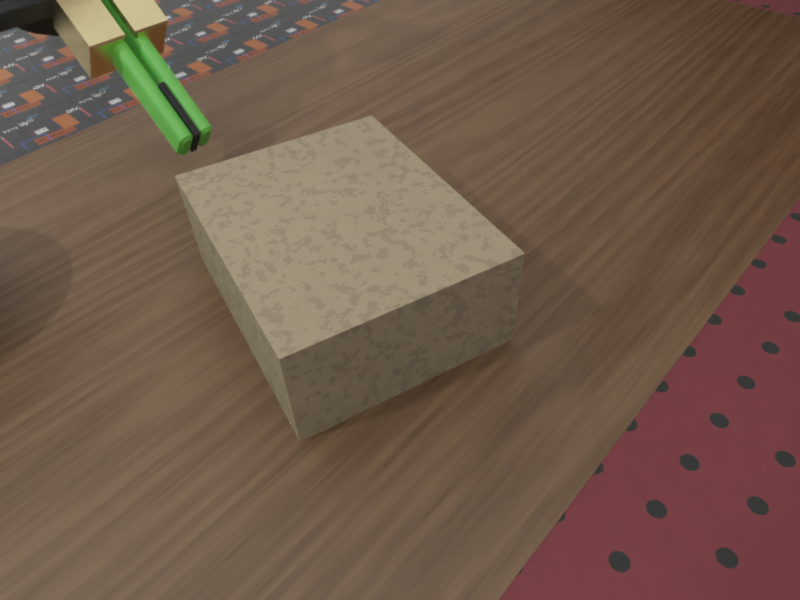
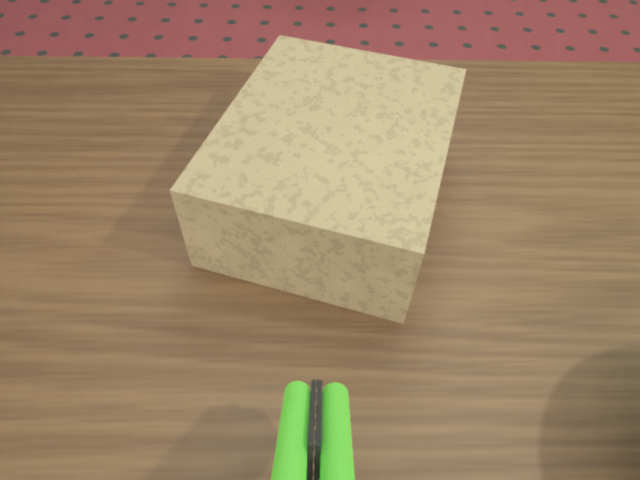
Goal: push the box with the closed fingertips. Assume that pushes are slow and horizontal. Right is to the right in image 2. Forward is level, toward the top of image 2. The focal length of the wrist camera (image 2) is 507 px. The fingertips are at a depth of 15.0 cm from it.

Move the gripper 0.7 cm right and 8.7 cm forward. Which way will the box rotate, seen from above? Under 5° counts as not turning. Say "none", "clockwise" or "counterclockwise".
none

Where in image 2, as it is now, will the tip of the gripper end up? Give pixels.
(333, 194)

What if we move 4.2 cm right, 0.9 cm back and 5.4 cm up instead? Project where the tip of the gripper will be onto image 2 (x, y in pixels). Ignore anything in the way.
(525, 348)

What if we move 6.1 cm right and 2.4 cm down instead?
(497, 433)

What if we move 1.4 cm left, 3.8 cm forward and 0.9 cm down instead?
(278, 310)

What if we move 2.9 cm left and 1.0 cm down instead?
(223, 416)
